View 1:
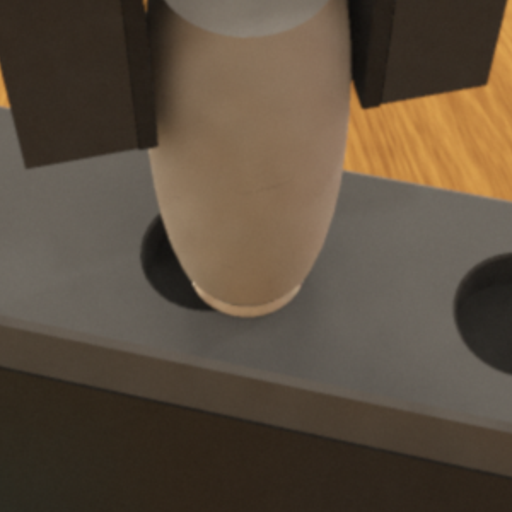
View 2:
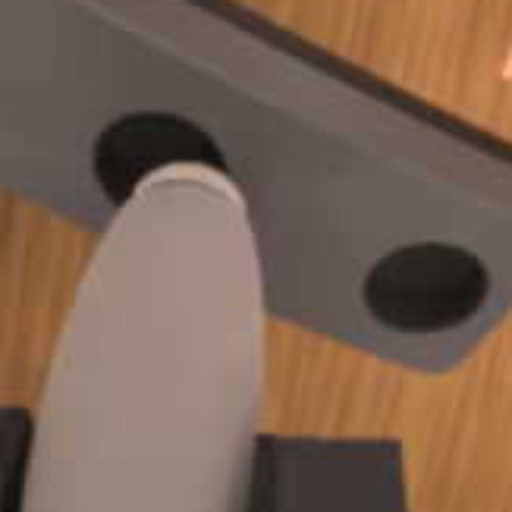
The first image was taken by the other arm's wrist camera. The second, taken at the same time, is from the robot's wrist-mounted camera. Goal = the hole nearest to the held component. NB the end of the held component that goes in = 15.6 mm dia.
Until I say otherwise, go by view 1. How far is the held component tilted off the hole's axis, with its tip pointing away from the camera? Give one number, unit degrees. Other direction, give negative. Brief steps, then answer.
Tip at (247, 271)
50 mm back along its center line: (246, 37)
If it were straight, that would be at (235, 27)
The difference has a component of 10.9 px closer to the camera
At about 7.38 px/mm, that's 10.9 / 7.38 = 1.5 mm
Its tail end leans asin(1.5 / 50) = 2° that way, so its tip points farther from the camera
Answer: +2

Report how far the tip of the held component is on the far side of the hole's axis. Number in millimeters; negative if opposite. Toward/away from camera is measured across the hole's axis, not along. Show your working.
View 1: tip at (247, 271), hole at (208, 250)
View 2: tip at (190, 201), hole at (159, 169)
Let g be the gap along the axis, d the offset away from view 1's camera, and s the offset to the right in view 1
s ≈ 5.0 mm
In view 1 it looks -3.3 mm out along the axis: 0.52 g + 0.85 d - 0.02 s = -3.3
In view 2 it looks 3.0 mm out along the axis: 0.59 g - 0.8 d - 0.08 s = 3.0
Solving: g = 0.4 mm, d = -4.0 mm
Answer: -4.0

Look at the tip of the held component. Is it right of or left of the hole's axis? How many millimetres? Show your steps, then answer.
Tip at (247, 271), hole at (208, 250)
Gap along the axis ≈ 0.4 mm
Pushed straight in, it lands at (247, 273)
Its miss has a component of 37.0 px right
Scale that way ≈ 7.41 px/mm
Offset = 37.0 / 7.41 = 5.0 mm
Answer: right, 5.0 mm

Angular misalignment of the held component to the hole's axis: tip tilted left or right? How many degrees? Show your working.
Tip at (247, 271)
50 mm back along its center line: (246, 37)
If it were straight, that would be at (235, 27)
The difference has a component of 10.2 px right
At about 9.66 px/mm, that's 10.2 / 9.66 = 1.1 mm
Its tail end leans asin(1.1 / 50) = 1° that way, so its tip points left
Answer: left, 1°
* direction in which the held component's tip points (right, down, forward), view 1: [-0.01, 0.55, 0.83]
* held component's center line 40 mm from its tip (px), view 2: (148, 435)
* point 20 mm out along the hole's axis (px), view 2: (131, 265)
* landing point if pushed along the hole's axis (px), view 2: (191, 200)

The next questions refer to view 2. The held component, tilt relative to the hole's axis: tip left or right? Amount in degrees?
left, 1°

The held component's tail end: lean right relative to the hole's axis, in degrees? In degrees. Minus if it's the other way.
+1
